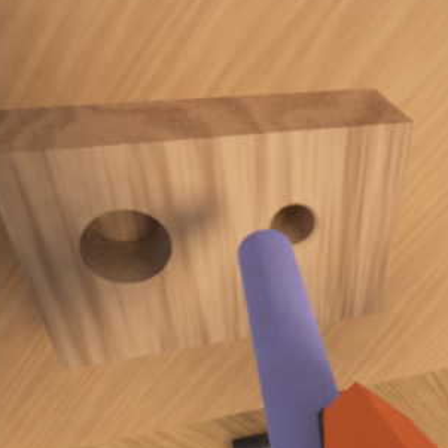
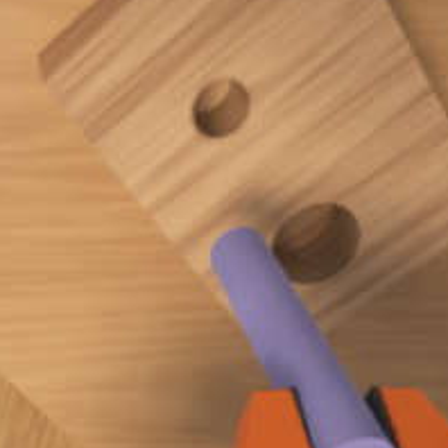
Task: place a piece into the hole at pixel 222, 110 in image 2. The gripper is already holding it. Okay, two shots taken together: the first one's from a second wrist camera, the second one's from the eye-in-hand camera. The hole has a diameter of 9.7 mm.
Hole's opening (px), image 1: (293, 227)
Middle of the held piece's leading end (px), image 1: (265, 253)
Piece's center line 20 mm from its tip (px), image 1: (286, 339)
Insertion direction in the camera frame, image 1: [-0.31, -0.63, 0.71]
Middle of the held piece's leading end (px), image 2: (237, 251)
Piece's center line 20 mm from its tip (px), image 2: (277, 323)
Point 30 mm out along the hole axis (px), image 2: (271, 173)
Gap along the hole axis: 22.6 mm
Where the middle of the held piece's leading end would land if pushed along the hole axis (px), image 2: (207, 197)
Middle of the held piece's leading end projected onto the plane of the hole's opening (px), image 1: (236, 186)
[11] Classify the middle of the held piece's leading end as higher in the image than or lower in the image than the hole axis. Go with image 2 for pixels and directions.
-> Lower
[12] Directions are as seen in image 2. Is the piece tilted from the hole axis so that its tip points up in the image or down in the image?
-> Up
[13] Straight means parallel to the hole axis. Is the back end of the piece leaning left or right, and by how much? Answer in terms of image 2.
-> Right, 3°
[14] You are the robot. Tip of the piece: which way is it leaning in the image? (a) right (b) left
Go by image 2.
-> b
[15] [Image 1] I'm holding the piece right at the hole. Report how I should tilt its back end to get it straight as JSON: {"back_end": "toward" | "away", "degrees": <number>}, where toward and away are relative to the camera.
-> {"back_end": "away", "degrees": 3}
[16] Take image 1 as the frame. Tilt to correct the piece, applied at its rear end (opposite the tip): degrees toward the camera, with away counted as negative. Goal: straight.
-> -3°
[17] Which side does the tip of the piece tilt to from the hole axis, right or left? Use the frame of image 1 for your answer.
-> Right
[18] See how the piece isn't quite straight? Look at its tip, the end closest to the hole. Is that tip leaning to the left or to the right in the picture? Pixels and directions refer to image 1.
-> Right
